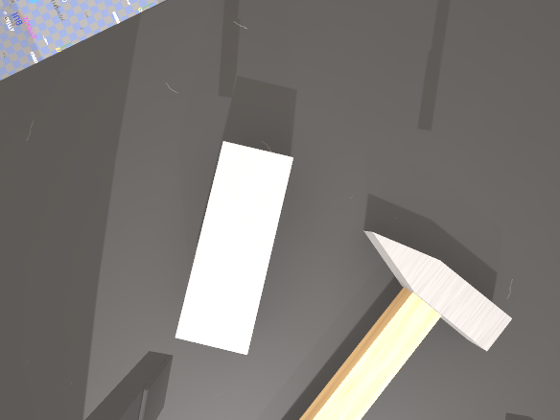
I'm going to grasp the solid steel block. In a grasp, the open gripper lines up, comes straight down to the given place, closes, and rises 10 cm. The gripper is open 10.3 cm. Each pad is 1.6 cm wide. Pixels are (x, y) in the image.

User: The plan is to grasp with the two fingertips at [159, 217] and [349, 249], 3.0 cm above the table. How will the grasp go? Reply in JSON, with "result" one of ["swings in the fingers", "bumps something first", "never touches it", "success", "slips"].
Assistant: {"result": "success"}
